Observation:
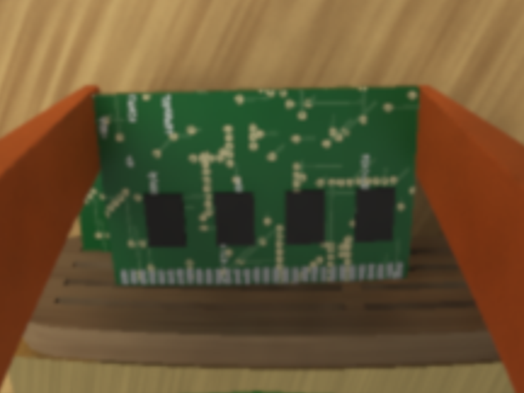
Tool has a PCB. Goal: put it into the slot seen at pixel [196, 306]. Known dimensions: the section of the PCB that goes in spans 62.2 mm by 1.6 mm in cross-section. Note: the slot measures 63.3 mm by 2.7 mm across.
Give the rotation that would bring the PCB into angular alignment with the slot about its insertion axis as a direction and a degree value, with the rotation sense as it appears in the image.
clockwise 2 deg

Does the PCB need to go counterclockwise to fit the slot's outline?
No

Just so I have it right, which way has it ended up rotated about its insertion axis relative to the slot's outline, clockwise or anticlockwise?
Anticlockwise

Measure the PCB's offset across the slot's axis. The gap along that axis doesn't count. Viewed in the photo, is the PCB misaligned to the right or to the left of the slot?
Right

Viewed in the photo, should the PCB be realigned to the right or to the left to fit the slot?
Left

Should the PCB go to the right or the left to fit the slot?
It should go to the left.
